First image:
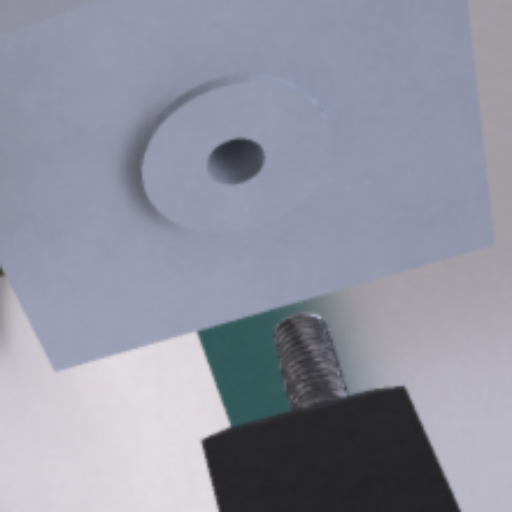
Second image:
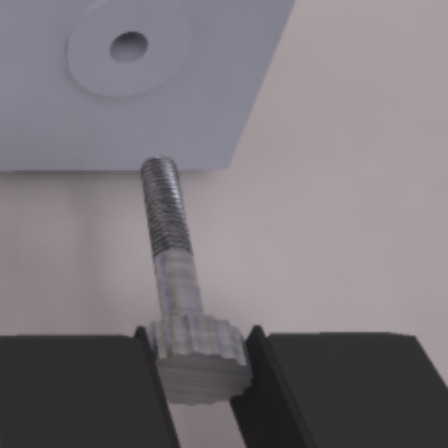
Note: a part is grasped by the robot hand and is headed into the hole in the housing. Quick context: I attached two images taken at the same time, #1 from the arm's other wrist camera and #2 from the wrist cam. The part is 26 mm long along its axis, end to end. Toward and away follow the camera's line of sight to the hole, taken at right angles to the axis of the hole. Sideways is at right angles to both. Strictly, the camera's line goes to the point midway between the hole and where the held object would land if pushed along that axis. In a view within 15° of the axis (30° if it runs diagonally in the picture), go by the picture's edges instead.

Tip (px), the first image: [300, 331]
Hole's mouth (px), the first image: [235, 162]
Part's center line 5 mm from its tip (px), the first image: [312, 377]
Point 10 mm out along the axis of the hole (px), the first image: [261, 232]
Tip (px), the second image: [157, 166]
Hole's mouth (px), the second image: [128, 47]
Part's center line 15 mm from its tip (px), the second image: [176, 277]
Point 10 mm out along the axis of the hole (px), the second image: [147, 91]
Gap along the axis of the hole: 24.2 mm
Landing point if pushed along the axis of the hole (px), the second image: [110, 47]
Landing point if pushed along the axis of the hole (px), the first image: [229, 140]
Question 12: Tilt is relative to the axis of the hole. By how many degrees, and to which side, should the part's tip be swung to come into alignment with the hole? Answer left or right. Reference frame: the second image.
8 degrees, left
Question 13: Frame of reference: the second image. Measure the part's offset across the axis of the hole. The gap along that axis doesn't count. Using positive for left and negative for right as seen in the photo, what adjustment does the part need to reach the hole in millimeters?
-2.2 mm
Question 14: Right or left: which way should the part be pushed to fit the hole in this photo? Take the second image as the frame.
It should be pushed to the right.
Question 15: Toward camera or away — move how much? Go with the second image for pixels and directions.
1.3 mm away from the camera.
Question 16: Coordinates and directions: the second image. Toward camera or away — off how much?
1.3 mm toward the camera.
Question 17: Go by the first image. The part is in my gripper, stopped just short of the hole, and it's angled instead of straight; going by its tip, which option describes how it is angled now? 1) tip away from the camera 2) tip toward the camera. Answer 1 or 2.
1
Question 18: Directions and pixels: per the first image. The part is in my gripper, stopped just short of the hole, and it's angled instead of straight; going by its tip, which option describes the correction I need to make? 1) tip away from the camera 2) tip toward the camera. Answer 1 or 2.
2
